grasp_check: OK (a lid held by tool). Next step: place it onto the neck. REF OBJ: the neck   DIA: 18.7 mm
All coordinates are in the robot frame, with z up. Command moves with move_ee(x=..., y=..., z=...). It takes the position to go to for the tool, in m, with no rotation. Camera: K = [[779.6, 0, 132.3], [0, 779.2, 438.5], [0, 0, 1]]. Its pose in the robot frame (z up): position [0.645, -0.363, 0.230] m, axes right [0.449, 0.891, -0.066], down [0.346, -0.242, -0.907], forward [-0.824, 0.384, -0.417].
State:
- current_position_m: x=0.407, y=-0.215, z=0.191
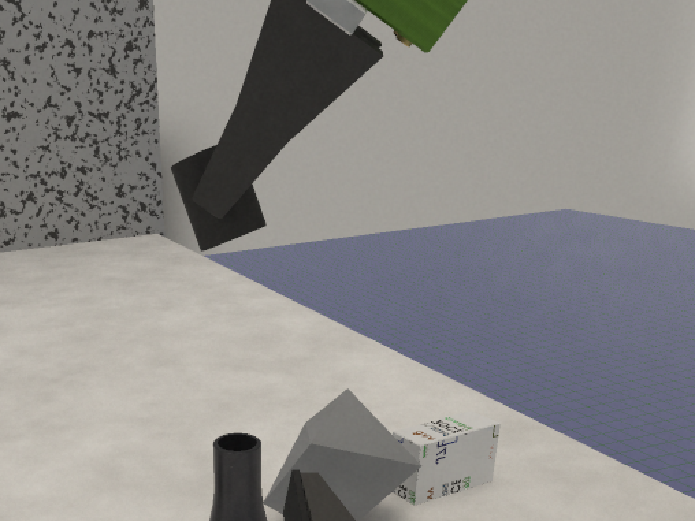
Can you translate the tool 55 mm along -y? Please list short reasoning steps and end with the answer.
Now at x=0.407, y=-0.215, z=0.191
Move by x=0.000, y=-0.055, z=0.000
x: 0.407 + 0.000 = 0.407
y: -0.215 - 0.055 = -0.270
z: 0.191 + 0.000 = 0.191
Answer: move_ee(x=0.407, y=-0.270, z=0.191)
